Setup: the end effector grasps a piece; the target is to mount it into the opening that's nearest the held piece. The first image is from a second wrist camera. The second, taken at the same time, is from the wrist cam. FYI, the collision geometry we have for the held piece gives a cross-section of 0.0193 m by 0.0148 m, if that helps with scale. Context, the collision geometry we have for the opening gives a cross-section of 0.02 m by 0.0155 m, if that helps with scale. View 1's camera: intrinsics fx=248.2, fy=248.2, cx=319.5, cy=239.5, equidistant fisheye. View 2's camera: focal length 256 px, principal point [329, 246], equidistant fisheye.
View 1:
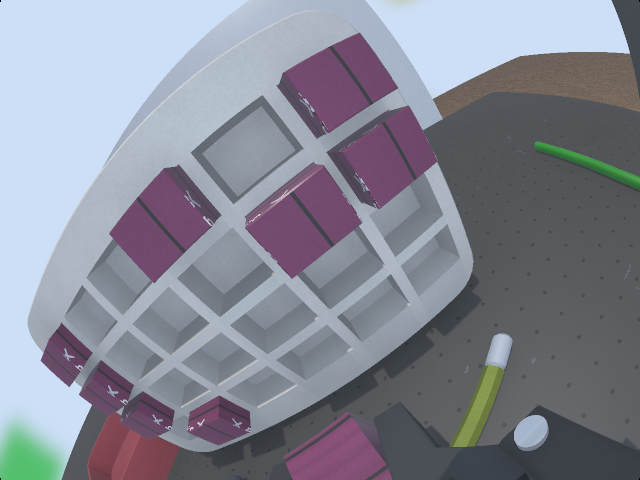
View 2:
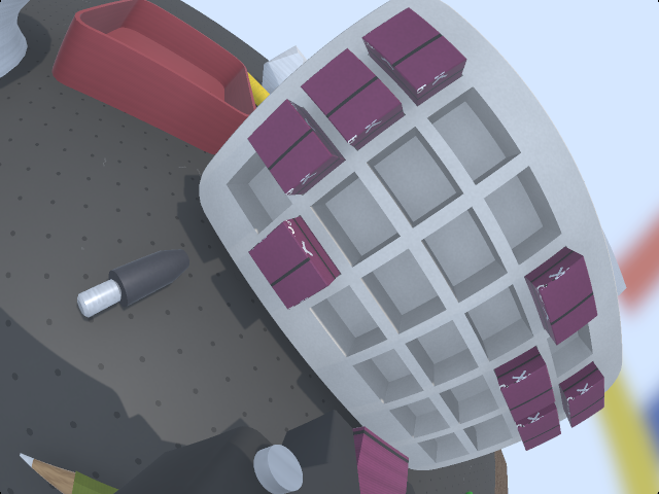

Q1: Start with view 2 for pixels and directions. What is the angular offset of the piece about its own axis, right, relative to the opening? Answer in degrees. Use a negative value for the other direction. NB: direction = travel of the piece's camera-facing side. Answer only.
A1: +1
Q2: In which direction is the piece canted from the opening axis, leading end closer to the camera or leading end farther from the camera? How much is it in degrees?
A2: closer, 8°
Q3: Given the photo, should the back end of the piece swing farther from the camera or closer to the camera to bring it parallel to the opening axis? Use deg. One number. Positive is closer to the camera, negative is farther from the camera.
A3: +8
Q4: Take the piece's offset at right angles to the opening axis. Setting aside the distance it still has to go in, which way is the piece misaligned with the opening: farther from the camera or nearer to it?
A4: Nearer
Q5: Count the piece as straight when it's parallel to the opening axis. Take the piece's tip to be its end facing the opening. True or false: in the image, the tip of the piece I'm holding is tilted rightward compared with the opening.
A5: False
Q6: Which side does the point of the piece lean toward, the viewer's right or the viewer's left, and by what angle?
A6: The viewer's left, 6°
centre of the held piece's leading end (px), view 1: [332, 441]
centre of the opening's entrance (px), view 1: [315, 355]
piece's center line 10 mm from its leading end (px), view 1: [351, 473]
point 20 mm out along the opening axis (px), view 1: [333, 405]
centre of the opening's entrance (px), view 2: [388, 379]
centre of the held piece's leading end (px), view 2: [361, 447]
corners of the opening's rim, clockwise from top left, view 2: [352, 365], [394, 348], [424, 390], [383, 404]
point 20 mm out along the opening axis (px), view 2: [376, 426]
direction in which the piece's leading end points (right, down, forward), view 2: [0.23, -0.37, 0.90]
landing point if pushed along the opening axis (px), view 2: [383, 371]
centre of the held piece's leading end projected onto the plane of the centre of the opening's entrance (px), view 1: [306, 360]
